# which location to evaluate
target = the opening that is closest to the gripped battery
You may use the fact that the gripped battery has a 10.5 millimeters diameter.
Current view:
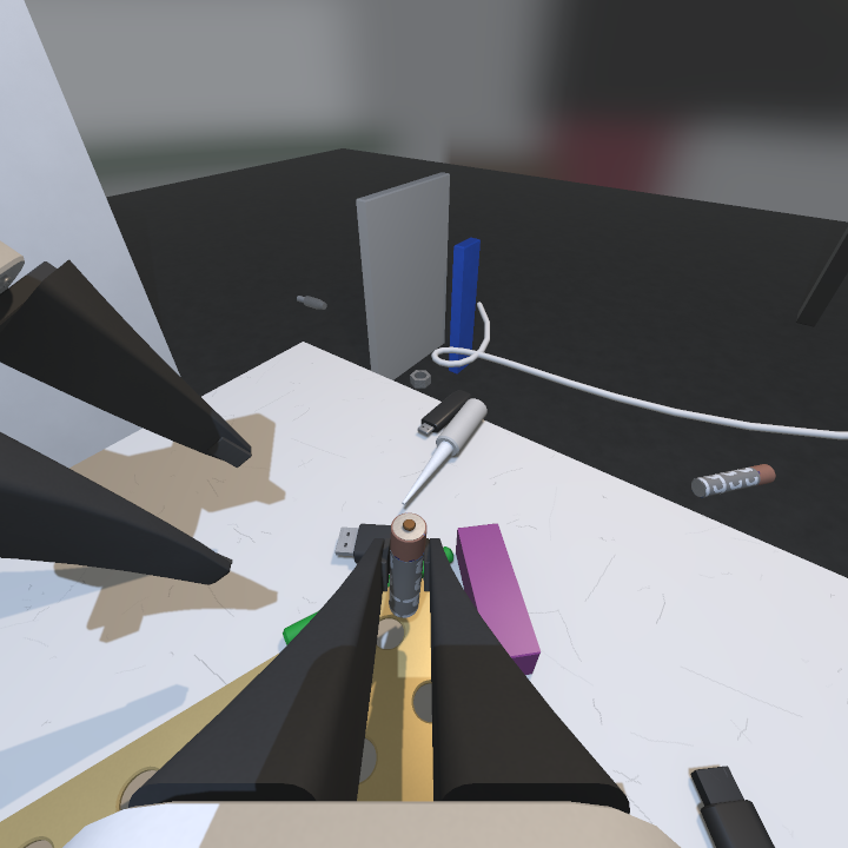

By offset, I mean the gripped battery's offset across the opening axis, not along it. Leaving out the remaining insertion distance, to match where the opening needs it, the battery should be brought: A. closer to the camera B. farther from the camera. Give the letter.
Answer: A
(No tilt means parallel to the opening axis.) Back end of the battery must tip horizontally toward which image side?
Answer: Left
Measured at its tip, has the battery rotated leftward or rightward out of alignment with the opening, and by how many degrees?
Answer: Leftward, 3.6°
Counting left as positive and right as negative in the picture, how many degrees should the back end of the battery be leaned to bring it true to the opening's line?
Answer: 3.6°
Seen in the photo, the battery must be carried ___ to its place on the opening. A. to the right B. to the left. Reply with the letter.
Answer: B
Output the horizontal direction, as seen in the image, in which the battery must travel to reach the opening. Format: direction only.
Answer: left
